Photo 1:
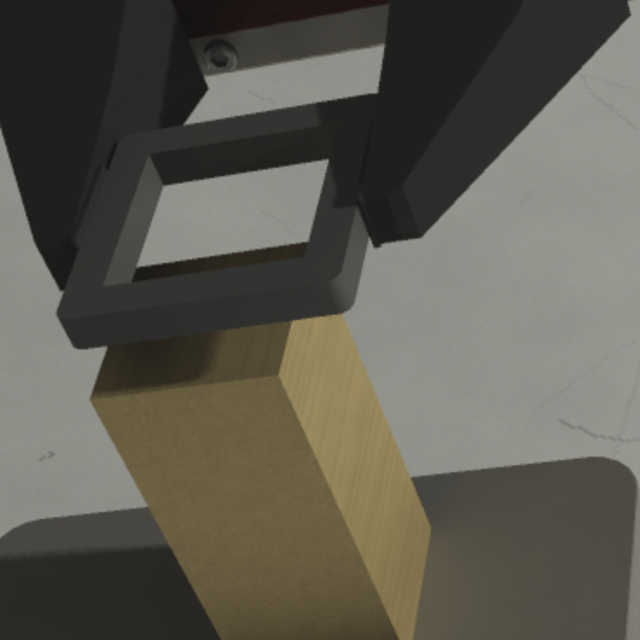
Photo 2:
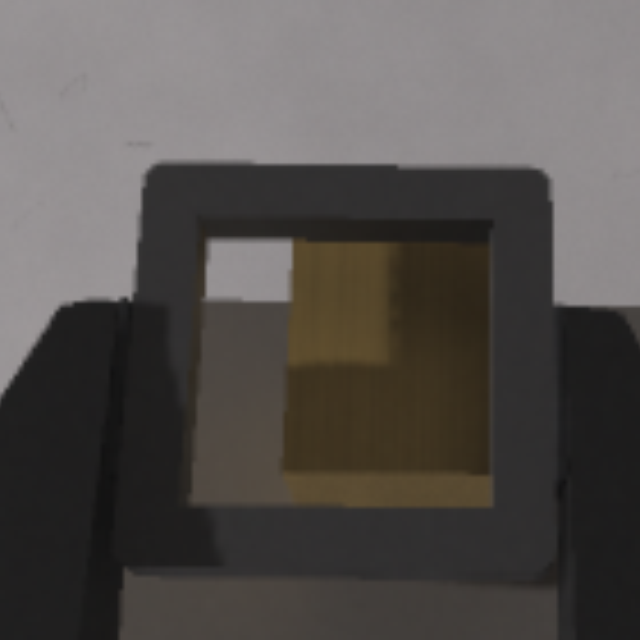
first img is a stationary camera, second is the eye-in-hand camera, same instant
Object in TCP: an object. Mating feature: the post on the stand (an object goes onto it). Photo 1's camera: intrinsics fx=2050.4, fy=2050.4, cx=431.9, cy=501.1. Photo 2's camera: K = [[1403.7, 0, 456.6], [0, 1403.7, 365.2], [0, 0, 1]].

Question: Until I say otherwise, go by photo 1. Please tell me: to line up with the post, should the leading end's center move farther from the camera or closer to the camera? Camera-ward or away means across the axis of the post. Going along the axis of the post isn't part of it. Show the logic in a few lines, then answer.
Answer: Photo 1: leading end at (237, 235), post at (202, 318)
Photo 2: leading end at (345, 376), post at (419, 345)
Let g be the gap along the axis, d the offset away from photo 1's camera, and s the offset to the right in photo 1
s ≈ 7.9 mm
In photo 1 it looks 7.1 mm out along the axis: 0.81 g + 0.58 d - 0.01 s = 7.1
In photo 2 it looks -2.4 mm out along the axis: 0.33 g - 0.86 d - 0.39 s = -2.4
Solving: g = 7.4 mm, d = 2.0 mm
So: closer

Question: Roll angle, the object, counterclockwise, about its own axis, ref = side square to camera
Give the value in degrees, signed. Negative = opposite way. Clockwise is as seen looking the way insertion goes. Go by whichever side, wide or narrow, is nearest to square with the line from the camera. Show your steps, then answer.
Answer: Across its leading end, its midline runs from (104, 255) to (375, 214)
Square to the camera, that would run from (103, 294) to (370, 176)
So it's rolled about 25° clockwise
So: -25

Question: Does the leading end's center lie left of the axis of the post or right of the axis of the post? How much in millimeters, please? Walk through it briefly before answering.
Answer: Leading end at (237, 235), post at (202, 318)
Gap along the axis ≈ 7.4 mm
Pushed straight on, it lands at (258, 282)
Its miss has a component of 65.5 px right
Scale that way ≈ 8.33 px/mm
Offset = 65.5 / 8.33 = 7.9 mm
So: 7.9 mm right
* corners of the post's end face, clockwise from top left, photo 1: (133, 267), (312, 240), (278, 375), (89, 399)
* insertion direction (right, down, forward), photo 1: [0.28, 0.68, 0.68]
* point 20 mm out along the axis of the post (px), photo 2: (417, 261)
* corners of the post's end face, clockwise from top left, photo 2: (293, 223), (548, 227), (552, 475), (281, 471)
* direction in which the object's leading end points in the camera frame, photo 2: [-0.02, 0.31, 0.95]
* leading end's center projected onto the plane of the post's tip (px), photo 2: (350, 401)

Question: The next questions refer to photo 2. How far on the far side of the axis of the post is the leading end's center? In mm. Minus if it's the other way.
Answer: -4.6

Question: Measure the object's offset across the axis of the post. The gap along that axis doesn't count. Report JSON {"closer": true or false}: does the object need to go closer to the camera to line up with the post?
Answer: {"closer": false}
